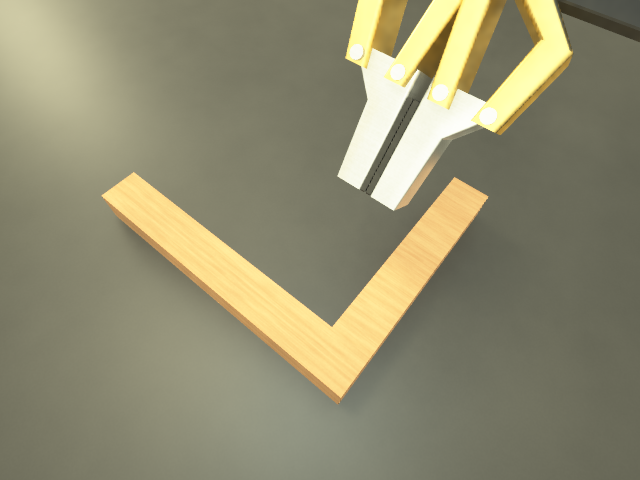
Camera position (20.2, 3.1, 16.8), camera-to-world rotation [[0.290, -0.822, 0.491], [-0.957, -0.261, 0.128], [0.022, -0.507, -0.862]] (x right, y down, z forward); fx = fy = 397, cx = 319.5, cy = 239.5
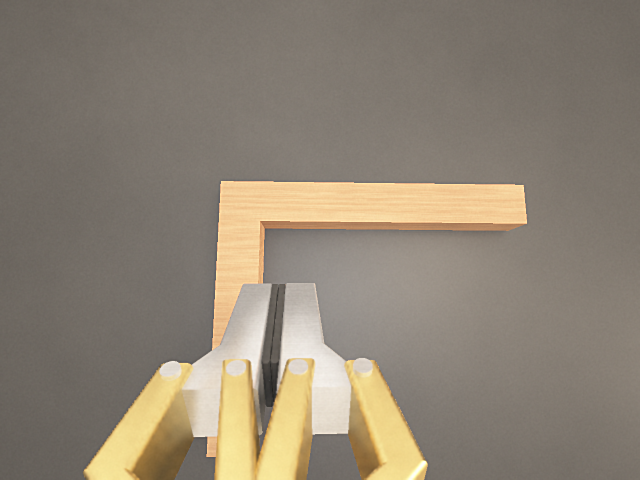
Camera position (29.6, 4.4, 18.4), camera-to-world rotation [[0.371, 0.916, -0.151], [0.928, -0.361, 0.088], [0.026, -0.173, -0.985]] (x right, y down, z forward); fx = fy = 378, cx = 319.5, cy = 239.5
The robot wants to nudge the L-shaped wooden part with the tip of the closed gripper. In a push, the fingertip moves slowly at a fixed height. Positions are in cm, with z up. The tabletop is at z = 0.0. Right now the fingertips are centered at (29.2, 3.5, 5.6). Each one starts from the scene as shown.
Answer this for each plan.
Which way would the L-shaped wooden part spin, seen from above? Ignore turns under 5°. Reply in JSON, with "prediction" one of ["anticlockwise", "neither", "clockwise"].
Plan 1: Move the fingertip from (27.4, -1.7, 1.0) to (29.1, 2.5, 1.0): {"prediction": "anticlockwise"}
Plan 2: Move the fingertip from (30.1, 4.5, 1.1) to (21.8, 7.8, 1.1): {"prediction": "neither"}
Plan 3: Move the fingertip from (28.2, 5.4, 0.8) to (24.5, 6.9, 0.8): {"prediction": "neither"}
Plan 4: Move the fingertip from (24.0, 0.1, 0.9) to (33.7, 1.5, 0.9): {"prediction": "anticlockwise"}
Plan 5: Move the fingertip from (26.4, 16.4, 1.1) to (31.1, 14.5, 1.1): {"prediction": "clockwise"}
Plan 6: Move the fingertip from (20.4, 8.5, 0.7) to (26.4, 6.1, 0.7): {"prediction": "neither"}
